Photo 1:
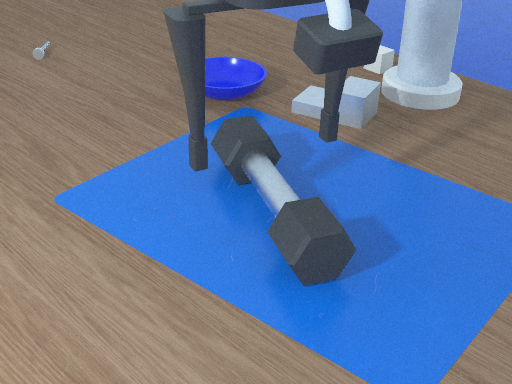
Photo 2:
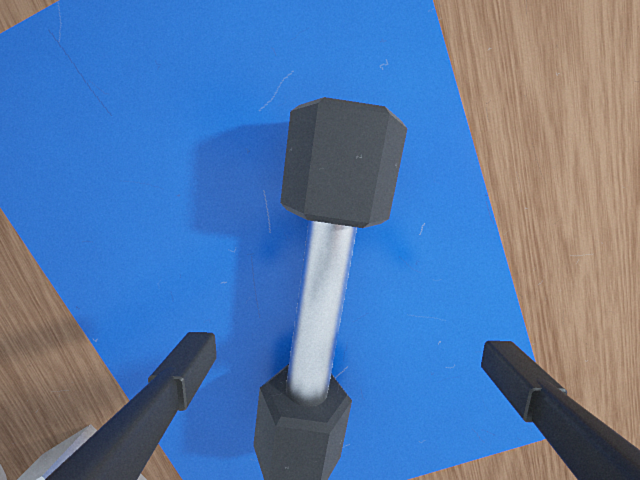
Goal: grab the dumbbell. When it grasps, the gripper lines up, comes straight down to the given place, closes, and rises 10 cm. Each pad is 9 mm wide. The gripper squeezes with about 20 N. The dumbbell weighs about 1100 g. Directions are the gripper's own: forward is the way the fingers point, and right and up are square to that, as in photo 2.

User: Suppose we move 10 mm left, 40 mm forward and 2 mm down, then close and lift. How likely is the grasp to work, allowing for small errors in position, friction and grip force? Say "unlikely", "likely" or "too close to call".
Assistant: too close to call

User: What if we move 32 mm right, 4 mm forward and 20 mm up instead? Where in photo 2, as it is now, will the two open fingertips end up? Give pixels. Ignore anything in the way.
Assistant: (300, 296) and (570, 303)

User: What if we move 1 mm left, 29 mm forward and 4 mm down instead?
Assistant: (236, 319) and (446, 325)

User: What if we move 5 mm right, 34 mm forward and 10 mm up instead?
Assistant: (251, 287) and (458, 292)

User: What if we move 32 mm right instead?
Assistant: (299, 348) and (567, 356)
